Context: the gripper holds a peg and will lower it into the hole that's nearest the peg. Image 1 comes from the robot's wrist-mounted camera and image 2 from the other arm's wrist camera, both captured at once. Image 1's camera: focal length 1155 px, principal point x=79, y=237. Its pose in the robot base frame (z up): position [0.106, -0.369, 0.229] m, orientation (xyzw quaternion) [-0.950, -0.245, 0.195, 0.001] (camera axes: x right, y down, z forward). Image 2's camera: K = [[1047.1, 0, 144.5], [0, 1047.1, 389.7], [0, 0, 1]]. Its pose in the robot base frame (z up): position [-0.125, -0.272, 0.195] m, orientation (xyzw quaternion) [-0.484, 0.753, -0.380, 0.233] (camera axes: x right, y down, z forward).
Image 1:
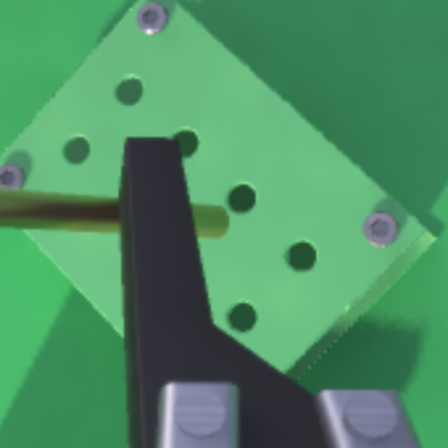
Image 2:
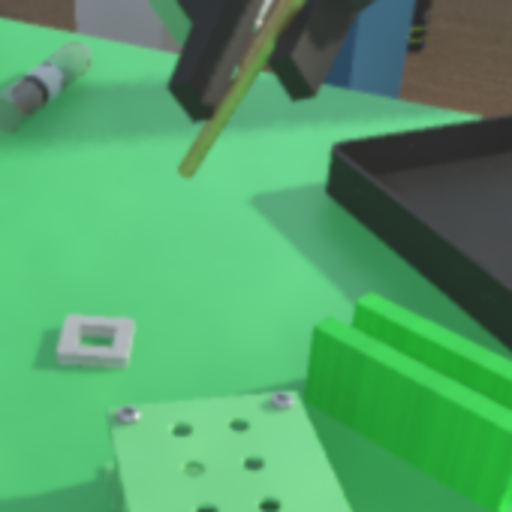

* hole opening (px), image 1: x=301, y=255
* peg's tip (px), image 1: x=218, y=222
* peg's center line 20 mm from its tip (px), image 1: x=95, y=214
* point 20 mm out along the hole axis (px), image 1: x=277, y=245
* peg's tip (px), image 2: x=184, y=172
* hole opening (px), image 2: x=181, y=429
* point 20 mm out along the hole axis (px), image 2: x=184, y=367
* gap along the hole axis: 71.2 mm
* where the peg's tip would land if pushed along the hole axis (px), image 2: x=173, y=421
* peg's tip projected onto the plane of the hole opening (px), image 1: x=321, y=265
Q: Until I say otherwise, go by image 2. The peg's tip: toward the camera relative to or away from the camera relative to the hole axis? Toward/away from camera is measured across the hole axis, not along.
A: away
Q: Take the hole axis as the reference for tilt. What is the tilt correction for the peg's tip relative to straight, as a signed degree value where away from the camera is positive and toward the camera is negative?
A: -14°
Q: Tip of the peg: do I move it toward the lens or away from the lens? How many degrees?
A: Toward the lens, 14°
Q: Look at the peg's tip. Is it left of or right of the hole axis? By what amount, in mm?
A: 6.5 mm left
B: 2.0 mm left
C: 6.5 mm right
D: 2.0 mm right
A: B
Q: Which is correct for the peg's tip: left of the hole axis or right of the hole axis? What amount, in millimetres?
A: 2.0 mm left
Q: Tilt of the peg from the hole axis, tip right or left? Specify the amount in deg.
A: 24 degrees left
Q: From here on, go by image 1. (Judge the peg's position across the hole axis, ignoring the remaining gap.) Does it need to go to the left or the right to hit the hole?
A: left
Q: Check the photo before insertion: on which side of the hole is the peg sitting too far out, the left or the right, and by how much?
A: The right, 3.5 mm
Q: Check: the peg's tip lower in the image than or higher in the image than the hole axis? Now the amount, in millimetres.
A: 1.9 mm lower
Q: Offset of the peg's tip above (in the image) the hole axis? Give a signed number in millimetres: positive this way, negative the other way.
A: -1.9
